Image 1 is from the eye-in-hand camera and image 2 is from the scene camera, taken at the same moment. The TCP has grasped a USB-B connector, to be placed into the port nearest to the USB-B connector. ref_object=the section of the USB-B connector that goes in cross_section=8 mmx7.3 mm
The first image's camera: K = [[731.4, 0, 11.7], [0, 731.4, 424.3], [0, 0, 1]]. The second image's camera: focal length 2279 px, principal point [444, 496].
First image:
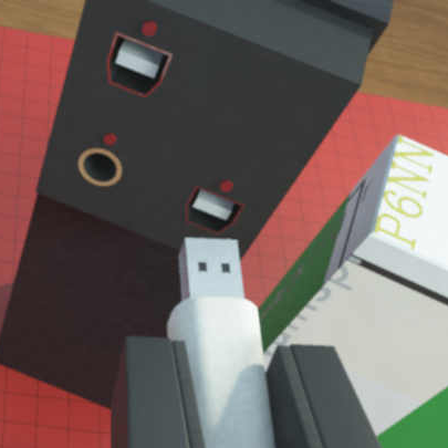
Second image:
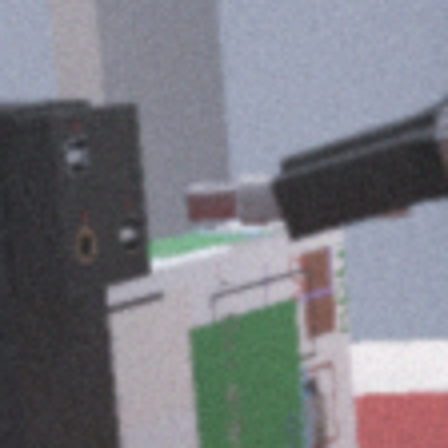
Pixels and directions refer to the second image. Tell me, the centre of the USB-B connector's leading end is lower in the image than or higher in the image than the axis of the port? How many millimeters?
7.0 mm higher

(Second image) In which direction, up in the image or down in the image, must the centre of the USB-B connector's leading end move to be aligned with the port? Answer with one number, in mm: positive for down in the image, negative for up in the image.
7.0

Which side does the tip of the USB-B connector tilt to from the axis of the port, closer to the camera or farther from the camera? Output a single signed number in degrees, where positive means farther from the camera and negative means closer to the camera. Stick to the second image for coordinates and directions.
-18

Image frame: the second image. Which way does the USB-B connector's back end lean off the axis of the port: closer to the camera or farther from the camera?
farther

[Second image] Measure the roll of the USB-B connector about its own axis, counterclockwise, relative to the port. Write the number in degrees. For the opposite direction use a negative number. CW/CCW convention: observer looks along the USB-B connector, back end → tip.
7

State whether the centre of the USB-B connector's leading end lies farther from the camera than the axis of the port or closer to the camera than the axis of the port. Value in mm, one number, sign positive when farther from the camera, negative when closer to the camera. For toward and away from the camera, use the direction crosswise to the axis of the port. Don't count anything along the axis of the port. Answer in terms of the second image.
-0.9

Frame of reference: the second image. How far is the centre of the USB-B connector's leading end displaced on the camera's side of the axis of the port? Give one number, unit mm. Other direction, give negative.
0.9

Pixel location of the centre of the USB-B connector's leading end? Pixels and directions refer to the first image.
[204, 253]

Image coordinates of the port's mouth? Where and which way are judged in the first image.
[211, 212]

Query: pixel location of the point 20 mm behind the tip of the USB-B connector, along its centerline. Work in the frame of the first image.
[215, 361]

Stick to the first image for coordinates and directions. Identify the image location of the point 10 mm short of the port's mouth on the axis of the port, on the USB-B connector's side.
[198, 251]

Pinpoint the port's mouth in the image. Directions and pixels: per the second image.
[129, 234]

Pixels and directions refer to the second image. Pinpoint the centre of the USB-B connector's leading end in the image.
[189, 203]

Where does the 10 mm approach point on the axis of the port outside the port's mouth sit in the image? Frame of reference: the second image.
[166, 233]

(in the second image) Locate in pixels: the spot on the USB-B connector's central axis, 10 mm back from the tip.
[231, 202]

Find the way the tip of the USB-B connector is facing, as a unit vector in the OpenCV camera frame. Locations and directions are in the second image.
[-1.00, 0.04, 0.05]

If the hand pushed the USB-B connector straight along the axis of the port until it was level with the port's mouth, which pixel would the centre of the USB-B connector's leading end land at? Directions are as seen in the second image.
[126, 205]

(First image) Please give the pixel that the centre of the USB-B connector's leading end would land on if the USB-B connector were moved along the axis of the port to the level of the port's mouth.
[226, 182]

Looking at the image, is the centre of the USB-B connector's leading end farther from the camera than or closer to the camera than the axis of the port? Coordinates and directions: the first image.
closer

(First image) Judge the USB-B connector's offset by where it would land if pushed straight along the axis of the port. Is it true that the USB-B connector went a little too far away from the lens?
No
